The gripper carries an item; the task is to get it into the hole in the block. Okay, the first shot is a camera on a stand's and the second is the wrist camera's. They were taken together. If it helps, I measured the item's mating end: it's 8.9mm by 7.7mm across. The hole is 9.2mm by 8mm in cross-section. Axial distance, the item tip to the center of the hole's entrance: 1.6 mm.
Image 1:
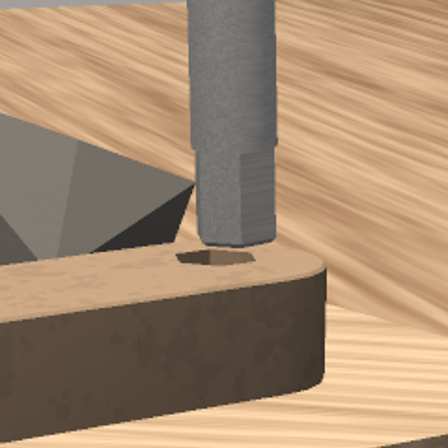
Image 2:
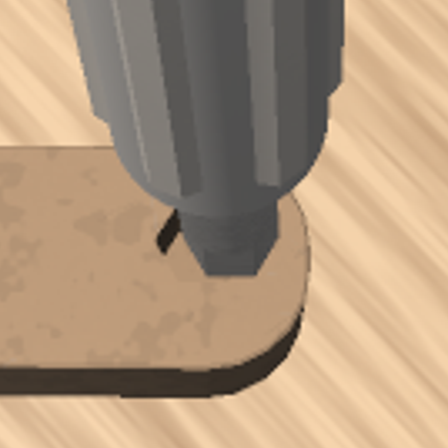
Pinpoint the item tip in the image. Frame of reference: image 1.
[236, 240]
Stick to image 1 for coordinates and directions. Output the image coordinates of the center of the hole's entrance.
[215, 257]
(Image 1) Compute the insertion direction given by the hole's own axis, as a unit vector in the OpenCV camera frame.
[0.01, 0.96, 0.27]
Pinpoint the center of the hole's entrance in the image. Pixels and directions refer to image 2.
[203, 241]
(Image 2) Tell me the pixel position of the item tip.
[231, 238]
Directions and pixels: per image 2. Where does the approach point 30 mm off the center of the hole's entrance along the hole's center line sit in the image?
[207, 139]
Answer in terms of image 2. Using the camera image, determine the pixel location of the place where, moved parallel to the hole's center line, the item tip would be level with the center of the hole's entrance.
[230, 243]
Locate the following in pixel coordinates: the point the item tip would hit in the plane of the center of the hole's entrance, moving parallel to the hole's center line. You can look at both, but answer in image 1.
[236, 255]
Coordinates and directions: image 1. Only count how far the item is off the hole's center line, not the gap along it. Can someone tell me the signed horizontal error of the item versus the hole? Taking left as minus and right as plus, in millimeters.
+2.1 mm
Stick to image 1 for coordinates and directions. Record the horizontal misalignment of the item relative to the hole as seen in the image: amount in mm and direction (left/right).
2.1 mm right
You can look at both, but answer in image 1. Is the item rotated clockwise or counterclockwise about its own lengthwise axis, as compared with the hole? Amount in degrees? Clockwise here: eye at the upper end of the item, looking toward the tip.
0°
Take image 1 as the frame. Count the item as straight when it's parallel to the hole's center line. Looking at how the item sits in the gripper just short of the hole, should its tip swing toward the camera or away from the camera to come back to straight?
Its tip should swing 2° toward the camera.
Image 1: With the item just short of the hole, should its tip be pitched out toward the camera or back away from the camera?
Out toward the camera
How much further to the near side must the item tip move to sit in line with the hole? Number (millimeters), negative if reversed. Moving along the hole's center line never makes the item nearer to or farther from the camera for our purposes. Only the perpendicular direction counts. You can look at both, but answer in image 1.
+1.4
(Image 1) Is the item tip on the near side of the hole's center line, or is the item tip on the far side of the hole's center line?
Far side
